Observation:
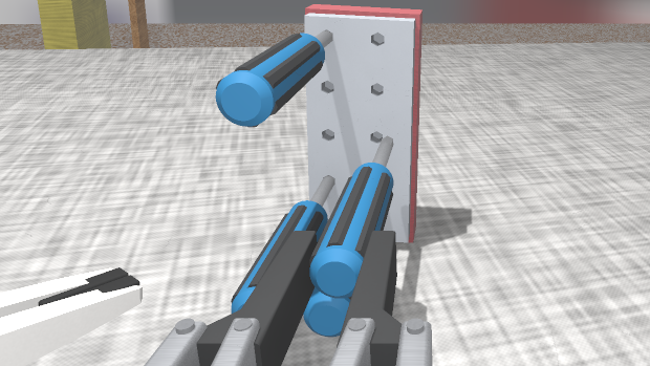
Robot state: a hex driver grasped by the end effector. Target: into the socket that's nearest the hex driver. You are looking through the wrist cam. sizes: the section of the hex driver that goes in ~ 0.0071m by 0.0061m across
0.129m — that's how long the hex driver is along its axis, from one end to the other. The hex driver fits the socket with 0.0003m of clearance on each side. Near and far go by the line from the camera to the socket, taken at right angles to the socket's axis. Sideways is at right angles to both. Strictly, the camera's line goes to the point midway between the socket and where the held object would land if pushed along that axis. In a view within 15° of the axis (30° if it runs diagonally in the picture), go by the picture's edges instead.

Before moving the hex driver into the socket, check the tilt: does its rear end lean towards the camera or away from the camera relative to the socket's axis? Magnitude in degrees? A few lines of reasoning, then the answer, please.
Tip at [387, 141]
50 mm back along its center line: [373, 179]
If it were straight, that would be at [373, 179]
The difference has a component of 0.0 px towards the camera
At about 2.0 px/mm, that's 0.0 / 2.0 = 0.0 mm
Its rear end leans asin(0.0 / 50) = 0° that way
Answer: 0 degrees
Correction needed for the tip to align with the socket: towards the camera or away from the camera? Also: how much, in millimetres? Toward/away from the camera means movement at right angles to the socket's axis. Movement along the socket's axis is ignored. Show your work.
Tip at [387, 141], socket at [376, 137]
Gap along the axis ≈ 7.2 mm
Pushed straight in, it lands at [389, 137]
Its miss has a component of 5.3 px towards the camera
Scale that way ≈ 1.69 px/mm
Offset = 5.3 / 1.69 = 3.1 mm
Answer: away, 3.1 mm
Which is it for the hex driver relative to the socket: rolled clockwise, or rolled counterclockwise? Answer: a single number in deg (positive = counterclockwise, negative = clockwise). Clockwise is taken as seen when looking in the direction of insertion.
3
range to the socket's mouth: 32.6 cm
